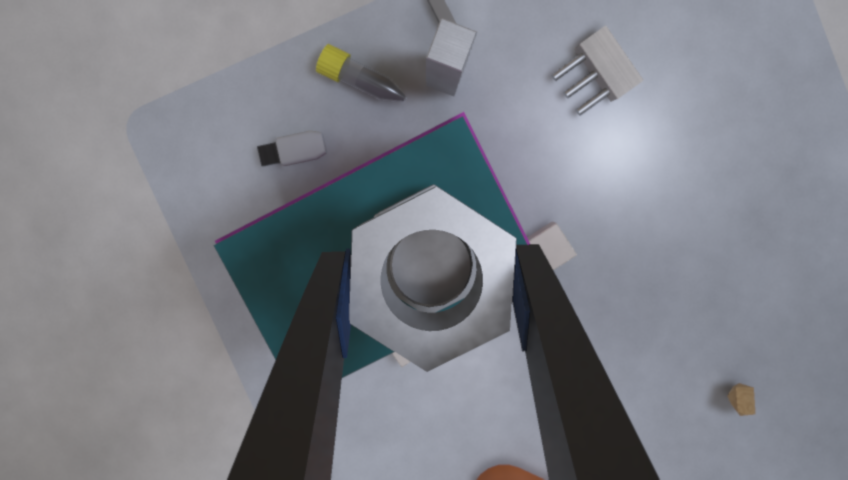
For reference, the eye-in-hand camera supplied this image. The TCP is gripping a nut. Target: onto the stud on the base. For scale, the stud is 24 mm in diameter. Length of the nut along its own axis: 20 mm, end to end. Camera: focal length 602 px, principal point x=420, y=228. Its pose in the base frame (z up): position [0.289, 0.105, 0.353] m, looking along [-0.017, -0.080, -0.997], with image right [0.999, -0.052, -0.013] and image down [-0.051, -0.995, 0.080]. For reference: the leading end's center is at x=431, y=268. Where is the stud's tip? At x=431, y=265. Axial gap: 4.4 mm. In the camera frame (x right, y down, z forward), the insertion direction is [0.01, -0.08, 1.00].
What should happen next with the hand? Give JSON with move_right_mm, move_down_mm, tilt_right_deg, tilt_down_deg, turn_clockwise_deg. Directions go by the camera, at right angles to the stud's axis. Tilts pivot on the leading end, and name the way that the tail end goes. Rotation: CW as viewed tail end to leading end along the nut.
{"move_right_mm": 0.0, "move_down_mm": 0.0, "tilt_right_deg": 0, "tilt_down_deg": 0, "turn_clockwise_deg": 0}
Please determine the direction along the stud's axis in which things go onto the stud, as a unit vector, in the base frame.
[0.00, 0.00, -1.00]
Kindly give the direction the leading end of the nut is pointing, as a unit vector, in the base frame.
[0.00, 0.00, -1.00]
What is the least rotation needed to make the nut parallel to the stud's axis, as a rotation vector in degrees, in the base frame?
[0, 0, 0]
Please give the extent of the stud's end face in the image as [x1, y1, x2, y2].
[392, 227, 470, 304]
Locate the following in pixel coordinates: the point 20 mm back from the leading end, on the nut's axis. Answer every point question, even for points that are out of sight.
x=431, y=280
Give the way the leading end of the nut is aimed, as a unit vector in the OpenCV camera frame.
[0.01, -0.08, 1.00]
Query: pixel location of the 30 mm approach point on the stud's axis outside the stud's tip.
x=431, y=284
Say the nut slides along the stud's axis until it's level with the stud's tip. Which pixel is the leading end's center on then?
x=431, y=265
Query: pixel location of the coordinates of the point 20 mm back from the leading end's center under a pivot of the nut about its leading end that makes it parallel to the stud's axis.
x=431, y=280
